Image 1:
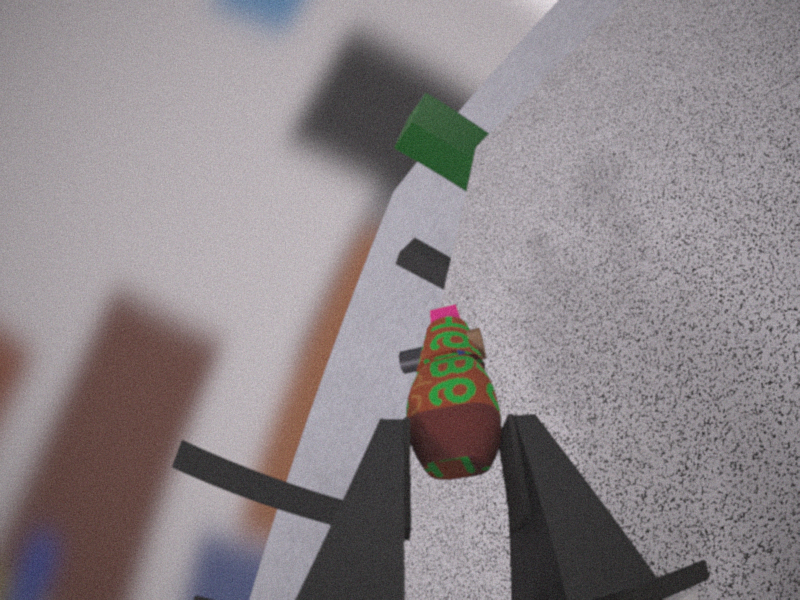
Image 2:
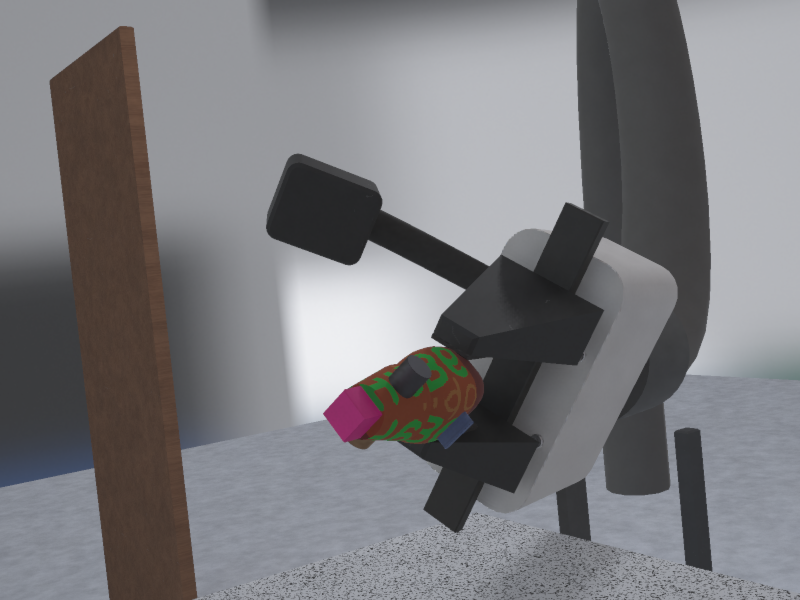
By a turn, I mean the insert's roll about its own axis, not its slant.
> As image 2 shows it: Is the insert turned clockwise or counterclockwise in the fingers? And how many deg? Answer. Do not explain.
20 degrees clockwise

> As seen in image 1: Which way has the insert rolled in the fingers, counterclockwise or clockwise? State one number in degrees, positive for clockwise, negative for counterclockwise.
-20
